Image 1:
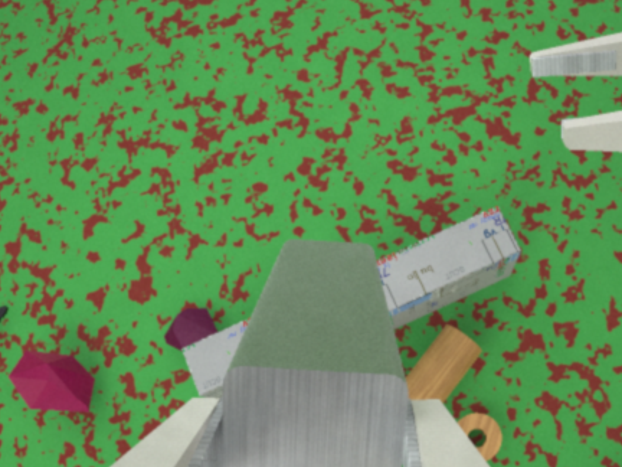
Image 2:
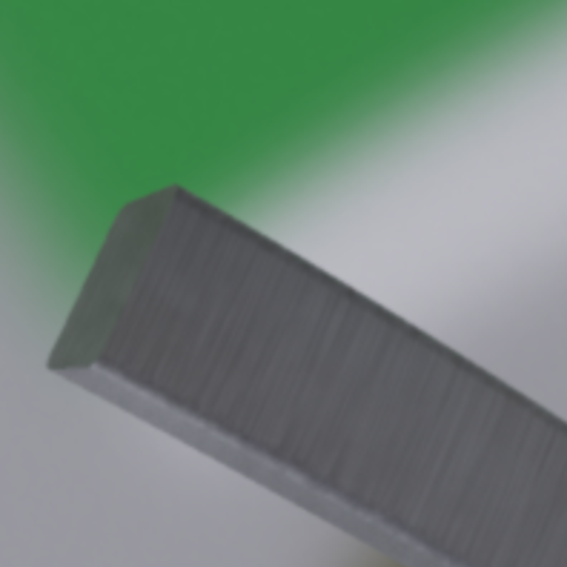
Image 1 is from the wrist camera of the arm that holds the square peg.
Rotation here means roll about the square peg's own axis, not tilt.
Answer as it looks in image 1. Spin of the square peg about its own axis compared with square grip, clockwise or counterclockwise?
Clockwise

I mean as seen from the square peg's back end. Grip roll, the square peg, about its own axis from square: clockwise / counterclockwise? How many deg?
4° clockwise

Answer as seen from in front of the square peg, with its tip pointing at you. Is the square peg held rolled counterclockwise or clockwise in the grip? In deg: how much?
4° counterclockwise
